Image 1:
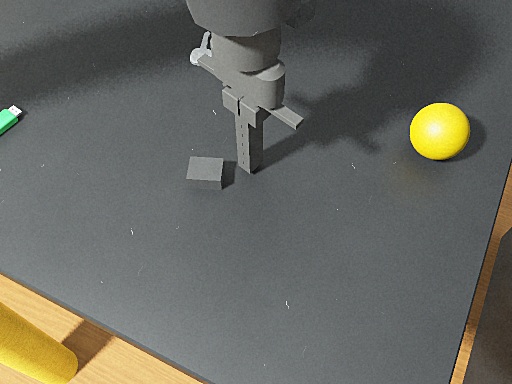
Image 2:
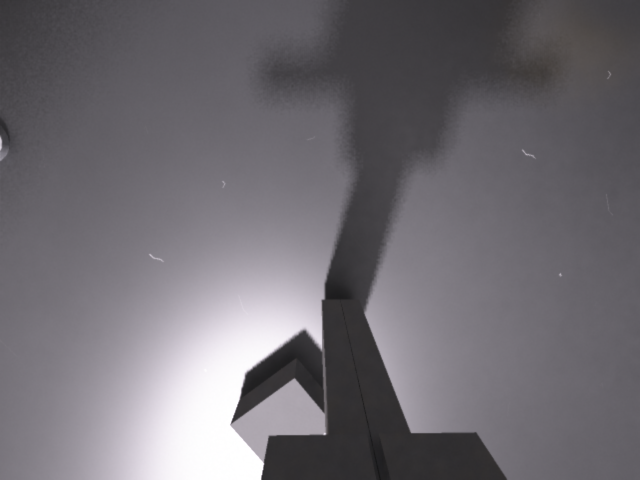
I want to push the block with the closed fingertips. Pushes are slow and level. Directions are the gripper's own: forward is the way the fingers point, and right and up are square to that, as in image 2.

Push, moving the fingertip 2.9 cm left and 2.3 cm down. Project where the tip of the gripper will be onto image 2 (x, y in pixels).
[274, 372]

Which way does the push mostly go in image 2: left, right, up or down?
left

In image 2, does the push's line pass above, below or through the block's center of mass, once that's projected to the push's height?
Above it

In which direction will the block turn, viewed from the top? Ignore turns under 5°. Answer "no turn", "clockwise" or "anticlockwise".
anticlockwise
